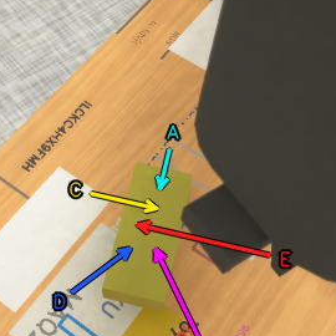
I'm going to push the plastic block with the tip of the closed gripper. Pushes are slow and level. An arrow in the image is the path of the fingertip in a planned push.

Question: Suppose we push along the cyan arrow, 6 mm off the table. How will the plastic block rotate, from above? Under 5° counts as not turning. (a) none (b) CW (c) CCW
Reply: a
